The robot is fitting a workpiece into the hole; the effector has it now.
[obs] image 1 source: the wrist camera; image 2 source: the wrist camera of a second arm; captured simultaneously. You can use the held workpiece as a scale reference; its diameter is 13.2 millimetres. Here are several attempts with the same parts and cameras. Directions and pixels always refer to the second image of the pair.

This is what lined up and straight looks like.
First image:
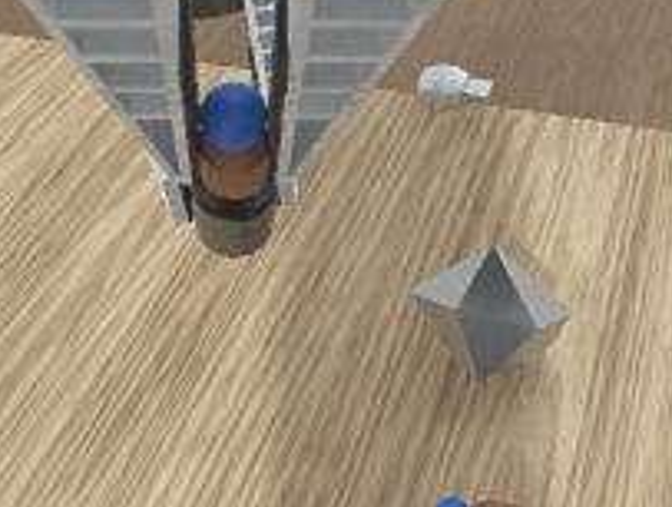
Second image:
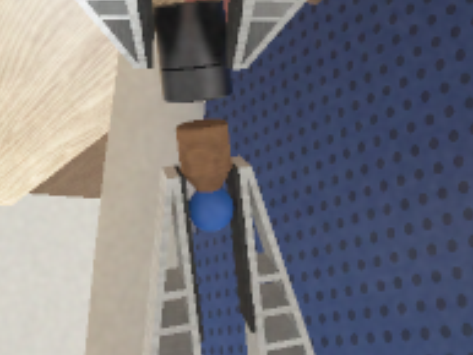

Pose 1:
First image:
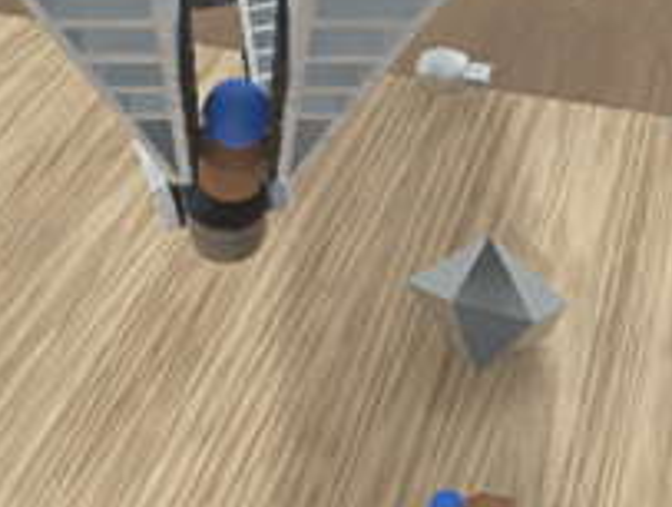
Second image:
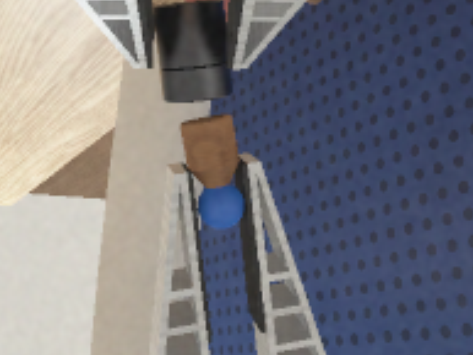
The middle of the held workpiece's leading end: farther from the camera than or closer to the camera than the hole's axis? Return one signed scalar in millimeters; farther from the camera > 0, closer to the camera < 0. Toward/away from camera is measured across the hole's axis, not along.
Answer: -1.7

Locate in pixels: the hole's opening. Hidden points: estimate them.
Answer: [198, 96]

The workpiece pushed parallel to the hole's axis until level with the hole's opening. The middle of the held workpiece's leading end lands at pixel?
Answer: [202, 97]

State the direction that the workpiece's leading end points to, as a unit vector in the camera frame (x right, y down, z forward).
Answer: [-0.18, -0.98, -0.05]

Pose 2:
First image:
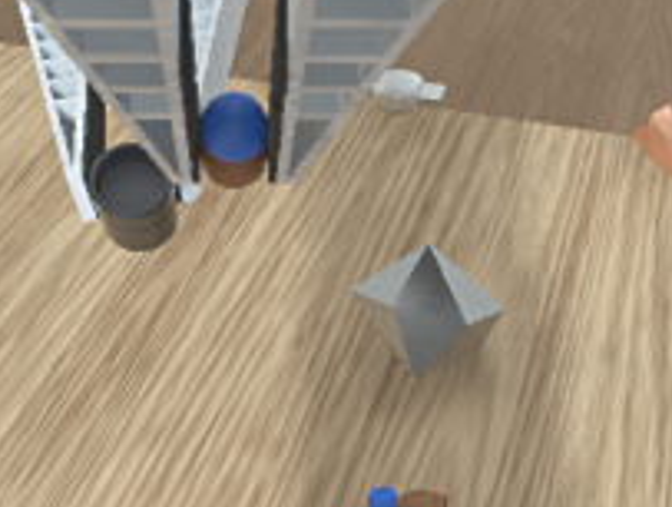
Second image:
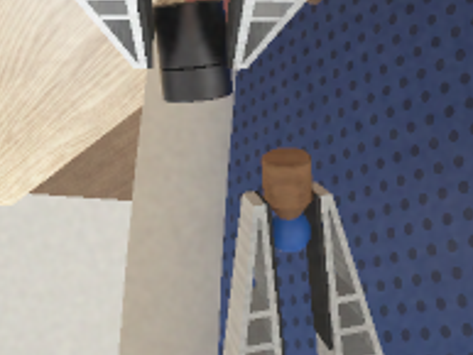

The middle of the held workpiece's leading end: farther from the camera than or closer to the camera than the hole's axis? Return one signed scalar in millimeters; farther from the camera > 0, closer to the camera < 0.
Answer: 7.7

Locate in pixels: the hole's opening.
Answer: [198, 96]

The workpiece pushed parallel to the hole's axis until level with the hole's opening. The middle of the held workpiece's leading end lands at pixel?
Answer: [279, 84]

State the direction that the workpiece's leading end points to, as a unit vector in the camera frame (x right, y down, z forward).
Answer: [-0.08, -0.94, -0.33]
